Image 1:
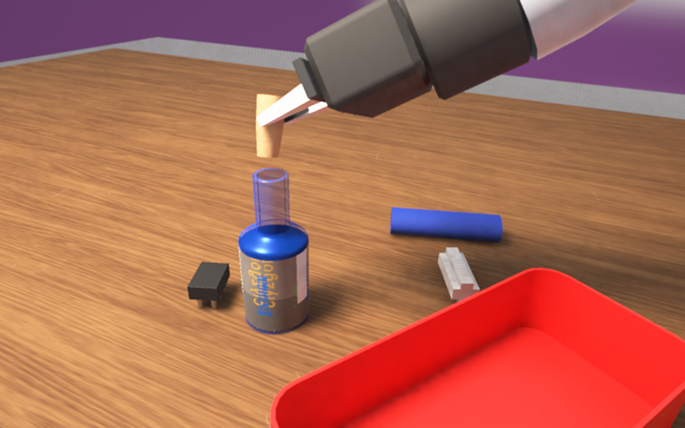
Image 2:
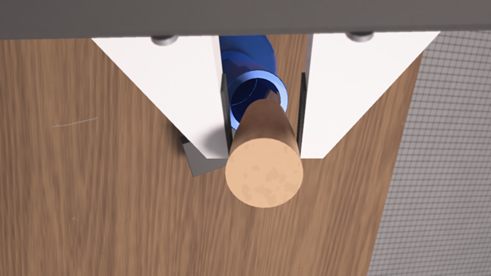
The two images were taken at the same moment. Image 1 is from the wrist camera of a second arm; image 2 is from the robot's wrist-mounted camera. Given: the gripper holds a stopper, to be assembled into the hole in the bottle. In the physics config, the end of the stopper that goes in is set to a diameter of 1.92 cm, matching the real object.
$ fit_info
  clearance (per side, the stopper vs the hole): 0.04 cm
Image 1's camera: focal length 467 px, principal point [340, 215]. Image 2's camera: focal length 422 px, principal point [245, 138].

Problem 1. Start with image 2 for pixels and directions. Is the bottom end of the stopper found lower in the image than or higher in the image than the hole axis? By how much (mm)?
Lower, 1.9 mm

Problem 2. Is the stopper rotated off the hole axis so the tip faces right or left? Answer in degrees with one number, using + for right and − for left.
18

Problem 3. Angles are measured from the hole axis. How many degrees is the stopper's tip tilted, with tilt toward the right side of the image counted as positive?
18°

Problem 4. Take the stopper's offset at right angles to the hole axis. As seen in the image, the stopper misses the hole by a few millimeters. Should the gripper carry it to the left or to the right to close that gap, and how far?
To the right, 0.7 mm

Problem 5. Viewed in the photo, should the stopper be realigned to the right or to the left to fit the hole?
Right

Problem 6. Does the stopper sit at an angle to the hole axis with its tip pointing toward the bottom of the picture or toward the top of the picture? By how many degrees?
Up, 1°
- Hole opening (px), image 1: [270, 174]
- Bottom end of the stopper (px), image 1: [267, 156]
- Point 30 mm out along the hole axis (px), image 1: [268, 135]
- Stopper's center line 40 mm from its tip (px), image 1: [271, 99]
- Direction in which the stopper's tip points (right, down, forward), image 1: [-0.10, 0.98, 0.19]
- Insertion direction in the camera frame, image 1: [-0.03, 0.88, 0.48]
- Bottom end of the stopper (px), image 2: [264, 119]
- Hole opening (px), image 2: [256, 103]
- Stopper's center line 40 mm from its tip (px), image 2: [264, 169]
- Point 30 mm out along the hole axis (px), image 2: [282, 129]
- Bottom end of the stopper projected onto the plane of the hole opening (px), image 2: [254, 108]
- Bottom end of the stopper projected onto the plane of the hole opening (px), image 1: [268, 173]

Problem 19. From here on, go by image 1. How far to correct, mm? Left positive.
-1.4 mm
